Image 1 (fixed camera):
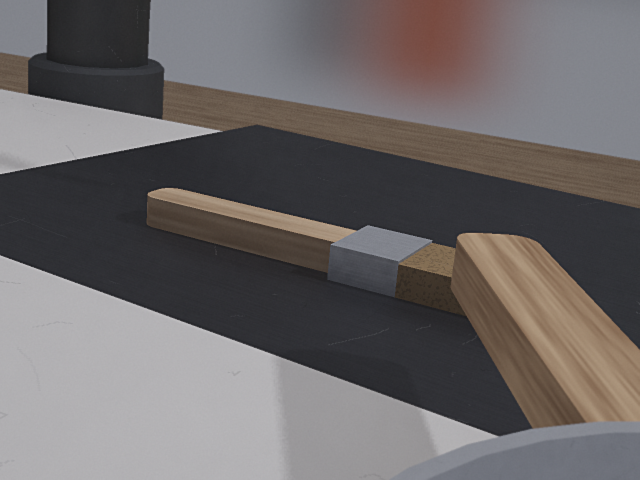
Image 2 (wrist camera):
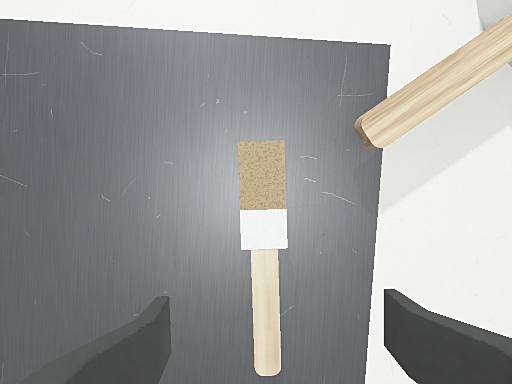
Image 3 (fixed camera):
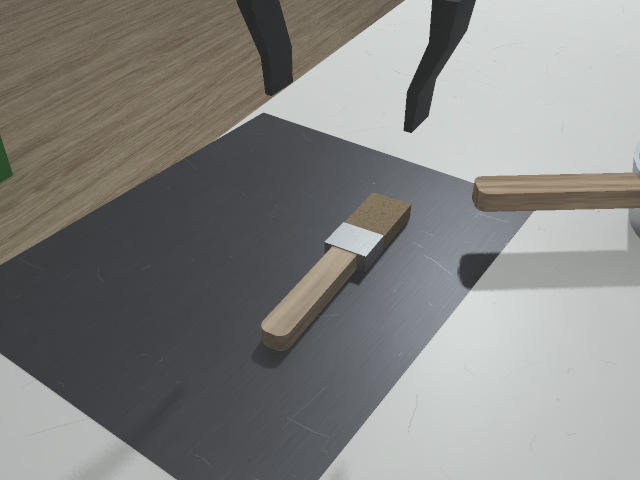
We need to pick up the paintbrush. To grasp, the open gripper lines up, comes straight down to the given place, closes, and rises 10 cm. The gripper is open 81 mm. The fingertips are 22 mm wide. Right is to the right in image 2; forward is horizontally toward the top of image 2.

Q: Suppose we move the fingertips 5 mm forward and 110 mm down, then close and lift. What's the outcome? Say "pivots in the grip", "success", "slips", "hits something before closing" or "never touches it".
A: success

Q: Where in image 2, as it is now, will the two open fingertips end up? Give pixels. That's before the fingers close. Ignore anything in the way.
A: (203, 248) and (323, 245)
